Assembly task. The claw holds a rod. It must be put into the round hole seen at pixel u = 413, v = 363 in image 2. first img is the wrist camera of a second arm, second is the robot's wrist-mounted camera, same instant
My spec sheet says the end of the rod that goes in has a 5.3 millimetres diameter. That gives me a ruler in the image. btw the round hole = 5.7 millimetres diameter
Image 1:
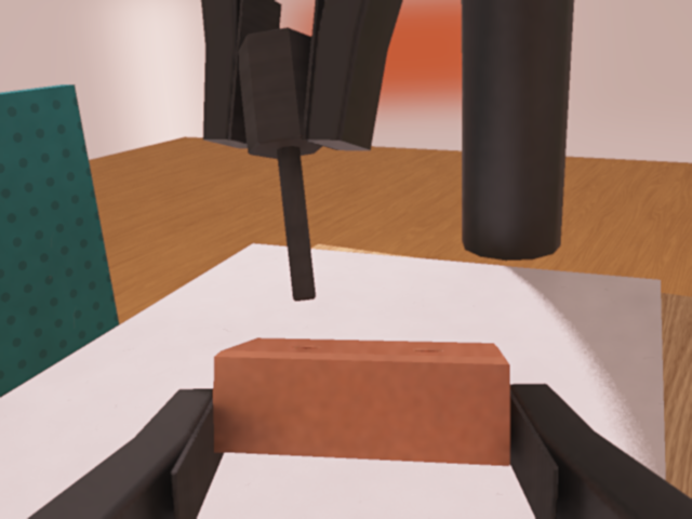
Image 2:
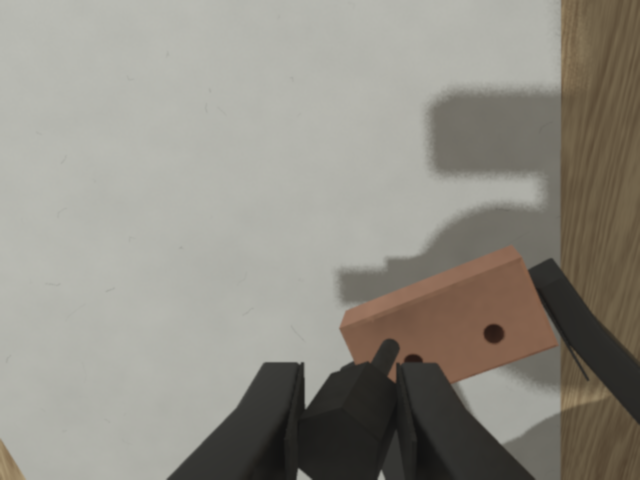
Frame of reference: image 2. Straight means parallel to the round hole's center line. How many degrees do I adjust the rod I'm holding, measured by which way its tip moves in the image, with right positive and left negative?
-8°

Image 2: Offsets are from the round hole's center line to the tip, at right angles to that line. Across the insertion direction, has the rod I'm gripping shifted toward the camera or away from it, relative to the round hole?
It has shifted toward the camera.

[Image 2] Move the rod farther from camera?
Yes

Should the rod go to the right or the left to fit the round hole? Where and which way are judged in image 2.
It should go to the right.

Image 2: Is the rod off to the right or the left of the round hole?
It's off to the left.
